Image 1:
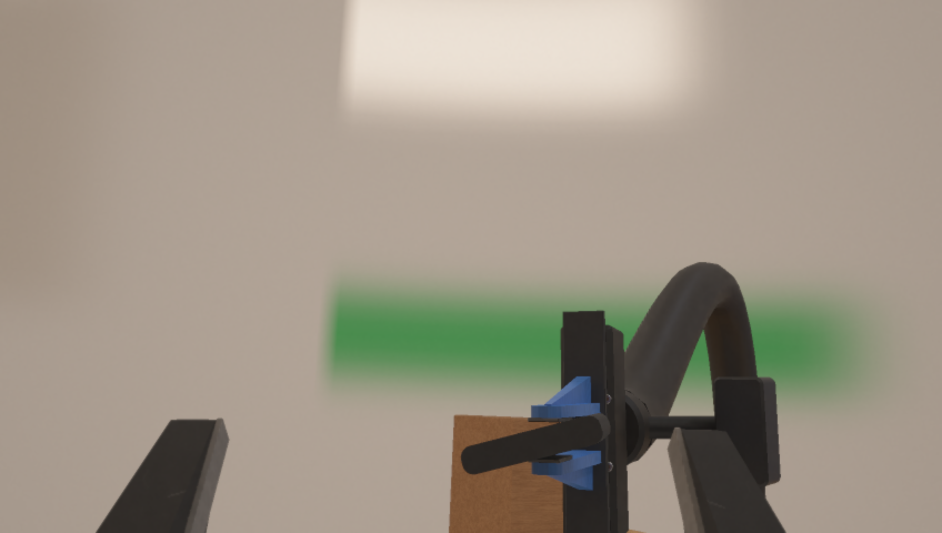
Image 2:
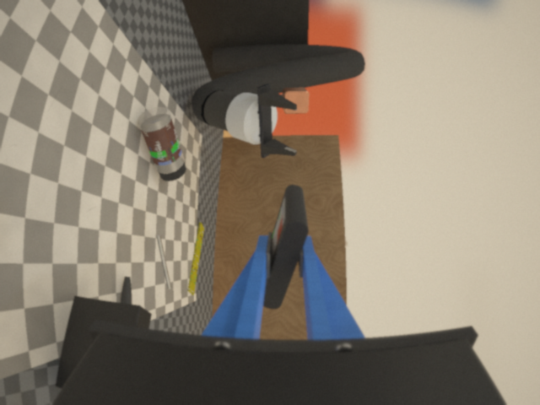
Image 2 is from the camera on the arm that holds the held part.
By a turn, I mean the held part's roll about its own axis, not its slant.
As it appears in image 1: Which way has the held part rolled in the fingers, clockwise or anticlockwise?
anticlockwise

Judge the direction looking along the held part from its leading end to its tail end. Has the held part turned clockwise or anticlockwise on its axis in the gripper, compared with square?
anticlockwise

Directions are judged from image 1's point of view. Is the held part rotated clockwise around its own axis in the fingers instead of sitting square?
no

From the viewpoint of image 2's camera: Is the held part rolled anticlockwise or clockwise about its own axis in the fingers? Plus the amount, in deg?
15 deg clockwise
